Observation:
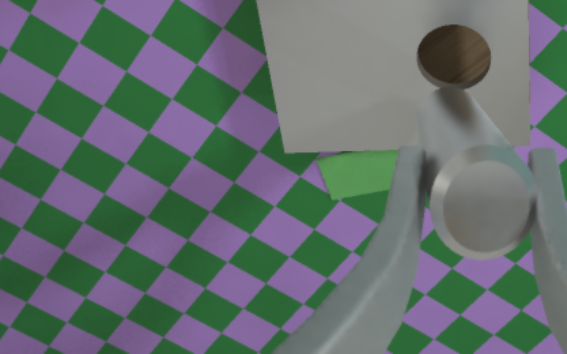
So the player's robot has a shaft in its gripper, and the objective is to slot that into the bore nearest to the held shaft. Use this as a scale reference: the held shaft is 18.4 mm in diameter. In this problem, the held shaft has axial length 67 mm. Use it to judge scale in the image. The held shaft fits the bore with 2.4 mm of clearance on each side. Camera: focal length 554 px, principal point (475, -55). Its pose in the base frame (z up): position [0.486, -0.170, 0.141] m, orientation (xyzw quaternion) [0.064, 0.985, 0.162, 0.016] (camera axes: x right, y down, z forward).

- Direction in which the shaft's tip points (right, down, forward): [-0.14, 0.10, 0.98]
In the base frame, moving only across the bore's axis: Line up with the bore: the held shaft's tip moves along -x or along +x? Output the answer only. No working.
-x
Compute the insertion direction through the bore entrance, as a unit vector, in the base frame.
[0.00, 0.00, -1.00]
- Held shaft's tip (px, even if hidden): (448, 119)
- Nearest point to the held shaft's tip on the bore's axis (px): (450, 94)
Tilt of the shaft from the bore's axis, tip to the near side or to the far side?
Far side
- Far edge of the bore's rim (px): (450, 90)
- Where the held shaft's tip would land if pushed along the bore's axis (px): (451, 81)
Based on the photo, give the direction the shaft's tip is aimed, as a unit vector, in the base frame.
[0.21, 0.38, -0.90]
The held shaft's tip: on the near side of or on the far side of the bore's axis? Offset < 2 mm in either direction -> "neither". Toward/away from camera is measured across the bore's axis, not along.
Far side
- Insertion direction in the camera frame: [0.01, -0.32, 0.95]
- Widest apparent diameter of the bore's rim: 75 px
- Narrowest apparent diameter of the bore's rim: 65 px
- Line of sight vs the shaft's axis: 13.1°
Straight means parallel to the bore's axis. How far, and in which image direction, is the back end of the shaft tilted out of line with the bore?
6.6° to the right
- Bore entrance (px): (453, 58)
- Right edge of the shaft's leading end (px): (473, 120)
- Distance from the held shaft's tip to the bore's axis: 8.1 mm
